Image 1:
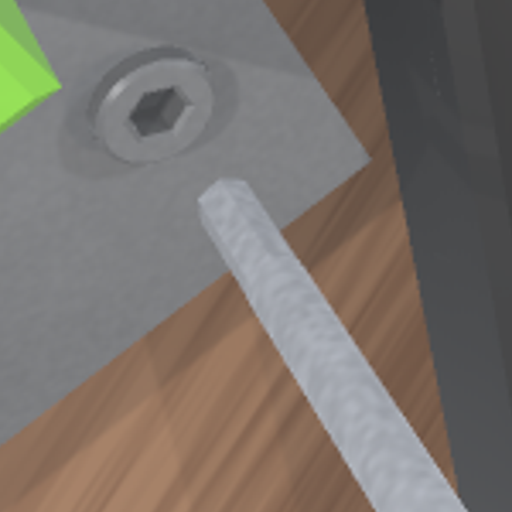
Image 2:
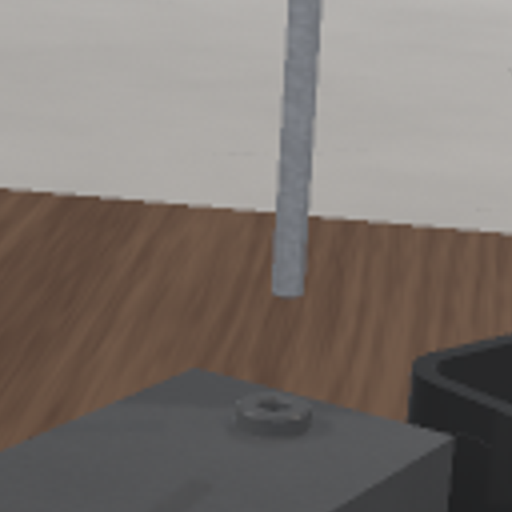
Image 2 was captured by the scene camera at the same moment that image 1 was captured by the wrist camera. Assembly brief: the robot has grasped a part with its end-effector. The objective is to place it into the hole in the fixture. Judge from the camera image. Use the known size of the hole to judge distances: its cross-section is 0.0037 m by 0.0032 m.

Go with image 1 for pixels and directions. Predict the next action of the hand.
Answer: Twist the part 21 deg anticlockwise, as seen from its rear end. Then slide it straight in.

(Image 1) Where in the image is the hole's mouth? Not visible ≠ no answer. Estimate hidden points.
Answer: (159, 114)

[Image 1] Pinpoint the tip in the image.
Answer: (221, 199)

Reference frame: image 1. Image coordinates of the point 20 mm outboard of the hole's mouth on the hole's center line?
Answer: (258, 274)

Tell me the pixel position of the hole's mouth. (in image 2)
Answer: (274, 403)

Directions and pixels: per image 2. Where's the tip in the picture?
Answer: (287, 294)

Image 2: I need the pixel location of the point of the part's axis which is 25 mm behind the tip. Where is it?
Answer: (302, 50)

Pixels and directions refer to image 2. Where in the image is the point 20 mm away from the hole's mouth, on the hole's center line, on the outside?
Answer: (289, 214)

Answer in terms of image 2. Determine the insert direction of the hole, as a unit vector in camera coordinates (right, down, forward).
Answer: [-0.11, 0.97, 0.20]

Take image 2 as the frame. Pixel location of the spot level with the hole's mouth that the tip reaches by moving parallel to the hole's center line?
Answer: (278, 403)

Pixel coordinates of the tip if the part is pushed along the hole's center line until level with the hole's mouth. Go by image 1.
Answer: (167, 112)
